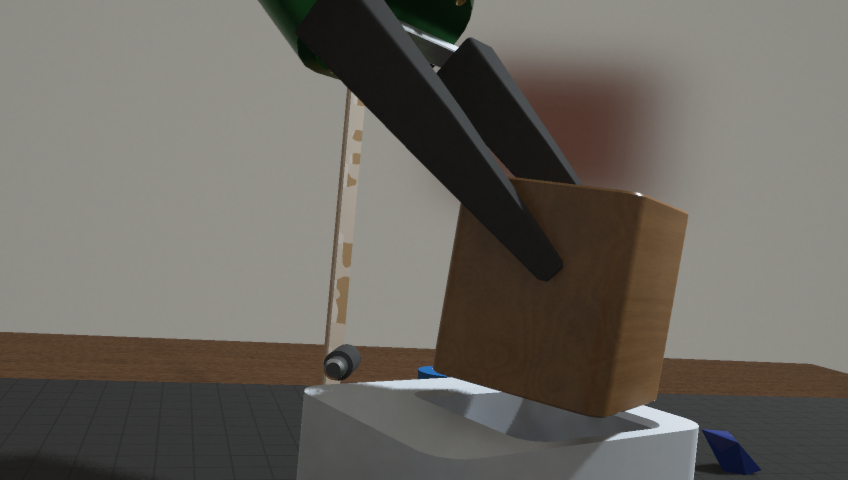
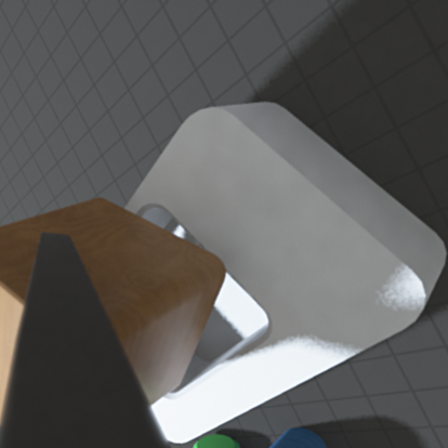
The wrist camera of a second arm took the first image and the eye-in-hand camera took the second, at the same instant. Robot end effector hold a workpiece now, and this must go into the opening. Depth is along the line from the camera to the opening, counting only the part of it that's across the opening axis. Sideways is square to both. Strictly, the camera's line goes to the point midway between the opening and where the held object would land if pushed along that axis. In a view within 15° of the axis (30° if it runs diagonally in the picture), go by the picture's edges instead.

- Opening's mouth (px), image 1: (534, 408)
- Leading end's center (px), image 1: (546, 385)
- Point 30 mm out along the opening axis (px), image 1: (542, 321)
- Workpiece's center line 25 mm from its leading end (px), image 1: (559, 310)
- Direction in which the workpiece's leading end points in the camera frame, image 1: [-0.17, 0.99, 0.02]
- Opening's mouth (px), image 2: (159, 309)
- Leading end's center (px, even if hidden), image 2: (135, 293)
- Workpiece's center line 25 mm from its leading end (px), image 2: (89, 316)
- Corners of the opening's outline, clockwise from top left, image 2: (151, 200), (275, 327), (166, 400), (80, 296)
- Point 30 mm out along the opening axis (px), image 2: (113, 338)
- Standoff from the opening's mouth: 10.2 mm
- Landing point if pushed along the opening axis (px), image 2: (150, 285)
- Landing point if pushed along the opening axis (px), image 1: (543, 416)
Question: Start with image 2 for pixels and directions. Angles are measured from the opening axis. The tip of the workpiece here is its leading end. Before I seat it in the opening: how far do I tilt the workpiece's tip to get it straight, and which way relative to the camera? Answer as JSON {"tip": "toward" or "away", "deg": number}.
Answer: {"tip": "away", "deg": 4}
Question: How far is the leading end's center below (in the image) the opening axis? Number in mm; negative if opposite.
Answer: -10.1
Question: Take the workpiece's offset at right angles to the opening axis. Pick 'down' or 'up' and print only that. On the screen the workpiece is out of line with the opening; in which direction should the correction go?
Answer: down
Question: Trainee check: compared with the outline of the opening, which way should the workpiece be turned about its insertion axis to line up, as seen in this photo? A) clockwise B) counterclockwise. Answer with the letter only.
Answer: A
